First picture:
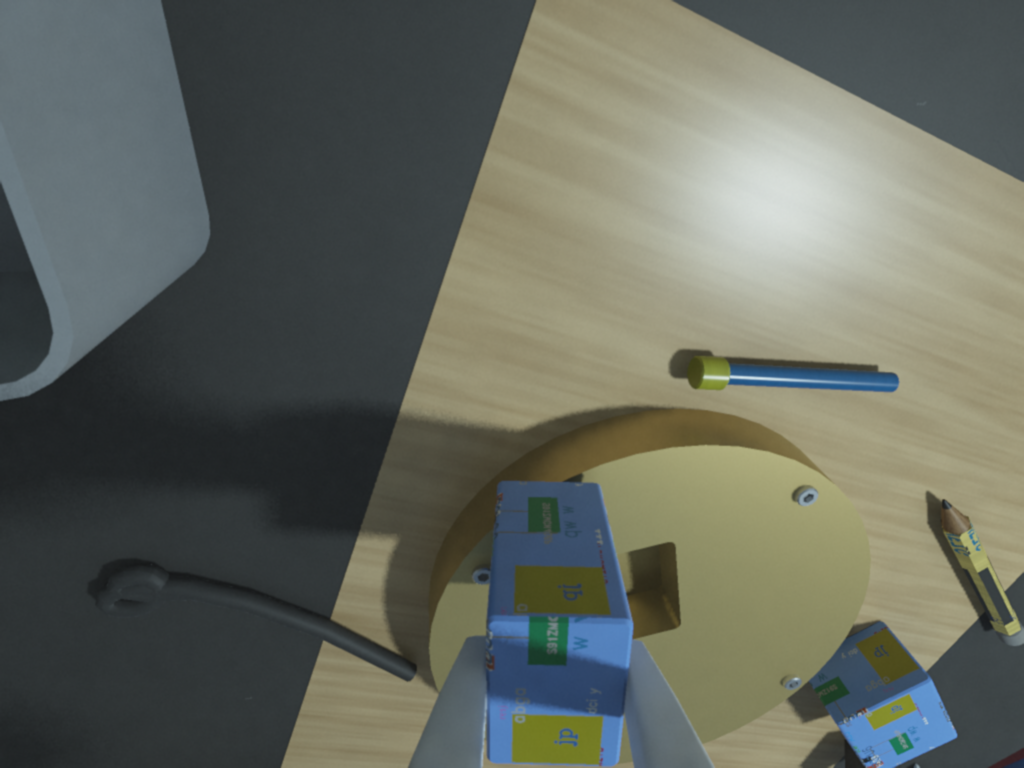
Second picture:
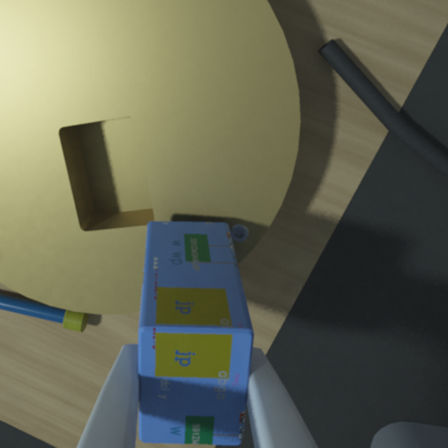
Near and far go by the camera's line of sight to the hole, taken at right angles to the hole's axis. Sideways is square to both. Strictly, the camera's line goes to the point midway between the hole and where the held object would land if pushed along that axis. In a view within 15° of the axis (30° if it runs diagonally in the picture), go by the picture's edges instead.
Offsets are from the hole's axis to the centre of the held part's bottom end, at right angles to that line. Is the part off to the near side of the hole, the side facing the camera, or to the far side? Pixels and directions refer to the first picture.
near
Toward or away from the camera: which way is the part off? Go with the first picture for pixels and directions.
Toward the camera
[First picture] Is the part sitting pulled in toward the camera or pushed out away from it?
Pulled in toward the camera, 39.2 mm.
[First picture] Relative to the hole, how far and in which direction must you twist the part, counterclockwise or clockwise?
Twist it 12° counterclockwise.
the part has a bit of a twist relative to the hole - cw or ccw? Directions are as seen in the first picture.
cw
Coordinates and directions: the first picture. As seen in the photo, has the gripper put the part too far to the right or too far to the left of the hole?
It has put it too far to the left.
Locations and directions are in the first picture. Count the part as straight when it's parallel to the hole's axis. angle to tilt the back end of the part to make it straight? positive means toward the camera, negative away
-10°
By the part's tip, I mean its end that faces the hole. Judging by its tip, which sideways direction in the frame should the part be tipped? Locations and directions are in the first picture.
Left
